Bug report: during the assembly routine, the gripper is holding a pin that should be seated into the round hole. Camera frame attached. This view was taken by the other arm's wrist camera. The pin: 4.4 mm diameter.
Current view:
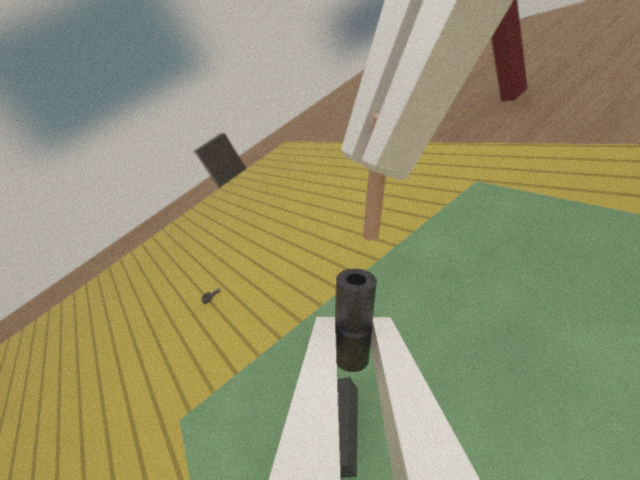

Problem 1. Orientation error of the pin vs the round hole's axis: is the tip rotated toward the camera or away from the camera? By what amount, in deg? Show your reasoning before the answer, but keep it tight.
If it were straight, the pin would be seen about 63° from end-on
It's seen about 61° from end-on
Its rear end leans 63 - 61 = 2° toward the camera, so its tip points away from the camera
So: Away, 2°
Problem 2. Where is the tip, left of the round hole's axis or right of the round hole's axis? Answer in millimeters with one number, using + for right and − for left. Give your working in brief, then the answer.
Tip at [370, 237], round hole at [356, 279]
Gap along the axis ≈ 11.6 mm
Pushed straight in, it lands at [367, 272]
Its miss has a component of 10.8 px right
Scale that way ≈ 3.52 px/mm
Offset = 10.8 / 3.52 = 3.1 mm
So: 3.1
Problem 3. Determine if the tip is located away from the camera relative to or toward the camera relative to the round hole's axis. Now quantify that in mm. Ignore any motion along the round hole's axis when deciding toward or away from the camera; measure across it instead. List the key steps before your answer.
Tip at [370, 237], round hole at [356, 279]
Gap along the axis ≈ 11.6 mm
Pushed straight in, it lands at [367, 272]
Its miss has a component of 7.7 px away from the camera
Scale that way ≈ 1.93 px/mm
Offset = 7.7 / 1.93 = 4.0 mm
So: Away, 4.0 mm
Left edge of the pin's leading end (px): [362, 236]
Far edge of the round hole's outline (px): [356, 273]
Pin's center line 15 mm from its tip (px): [376, 185]
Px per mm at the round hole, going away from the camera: 2.0
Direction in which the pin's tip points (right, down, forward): [-0.02, 0.87, 0.50]
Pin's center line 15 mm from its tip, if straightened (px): [374, 185]
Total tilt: 2°
